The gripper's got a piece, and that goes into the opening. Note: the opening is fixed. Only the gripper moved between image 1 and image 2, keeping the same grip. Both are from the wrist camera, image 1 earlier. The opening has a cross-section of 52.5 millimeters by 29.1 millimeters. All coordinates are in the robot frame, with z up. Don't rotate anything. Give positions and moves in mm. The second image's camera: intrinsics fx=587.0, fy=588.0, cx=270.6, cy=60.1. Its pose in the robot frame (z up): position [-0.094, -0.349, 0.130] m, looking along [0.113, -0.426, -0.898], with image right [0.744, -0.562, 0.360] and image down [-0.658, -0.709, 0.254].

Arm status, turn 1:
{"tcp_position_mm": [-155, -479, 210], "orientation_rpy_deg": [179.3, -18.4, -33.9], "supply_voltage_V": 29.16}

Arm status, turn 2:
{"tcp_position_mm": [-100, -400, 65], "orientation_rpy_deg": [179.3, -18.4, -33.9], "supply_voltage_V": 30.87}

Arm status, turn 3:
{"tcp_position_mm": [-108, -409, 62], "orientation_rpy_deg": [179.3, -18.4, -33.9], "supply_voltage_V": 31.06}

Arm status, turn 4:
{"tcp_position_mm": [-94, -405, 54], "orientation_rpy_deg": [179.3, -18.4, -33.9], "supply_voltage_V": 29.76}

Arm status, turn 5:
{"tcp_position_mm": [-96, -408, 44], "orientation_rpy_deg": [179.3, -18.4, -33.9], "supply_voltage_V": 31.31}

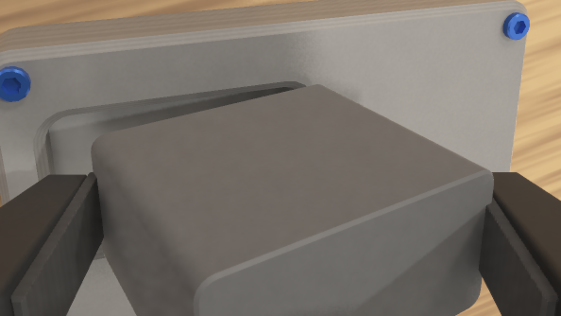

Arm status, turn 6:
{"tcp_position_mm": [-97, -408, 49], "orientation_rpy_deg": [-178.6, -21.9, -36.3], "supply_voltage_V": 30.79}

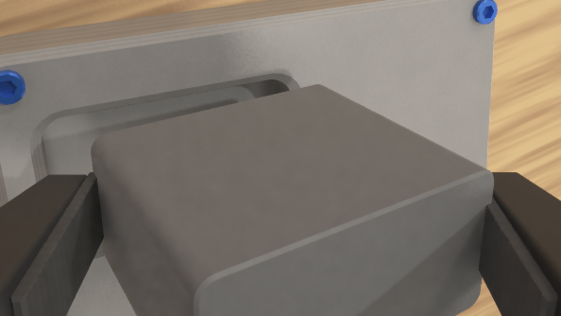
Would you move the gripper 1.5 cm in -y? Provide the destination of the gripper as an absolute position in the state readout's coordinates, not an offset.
[-97, -423, 49]
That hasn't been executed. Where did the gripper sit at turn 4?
[-94, -405, 54]
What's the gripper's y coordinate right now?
-408 mm
